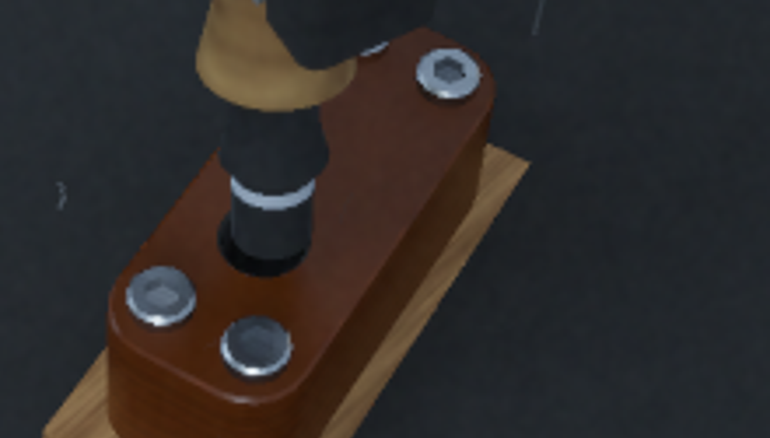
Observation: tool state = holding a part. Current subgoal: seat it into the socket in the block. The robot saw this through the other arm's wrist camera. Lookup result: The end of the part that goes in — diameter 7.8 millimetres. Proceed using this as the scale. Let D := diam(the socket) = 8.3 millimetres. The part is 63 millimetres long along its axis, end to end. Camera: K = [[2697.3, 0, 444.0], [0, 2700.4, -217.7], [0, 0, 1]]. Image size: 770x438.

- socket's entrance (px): (264, 238)
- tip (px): (271, 233)
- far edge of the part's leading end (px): (274, 207)
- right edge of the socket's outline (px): (306, 241)
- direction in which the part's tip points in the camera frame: [-0.05, 0.86, 0.51]
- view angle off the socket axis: 35°
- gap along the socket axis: 5 mm
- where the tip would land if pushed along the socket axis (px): (269, 262)
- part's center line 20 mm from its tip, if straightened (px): (283, 103)
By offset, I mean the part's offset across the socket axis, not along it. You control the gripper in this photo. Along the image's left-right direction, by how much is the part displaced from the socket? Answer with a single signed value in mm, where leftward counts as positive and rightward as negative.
-1 mm
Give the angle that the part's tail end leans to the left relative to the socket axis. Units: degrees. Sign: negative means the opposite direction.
3
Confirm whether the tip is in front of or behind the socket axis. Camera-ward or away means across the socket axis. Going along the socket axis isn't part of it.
in front
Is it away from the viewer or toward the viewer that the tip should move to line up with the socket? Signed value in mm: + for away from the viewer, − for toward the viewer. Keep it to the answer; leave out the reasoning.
3
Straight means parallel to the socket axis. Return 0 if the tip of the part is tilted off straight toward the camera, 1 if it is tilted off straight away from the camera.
0
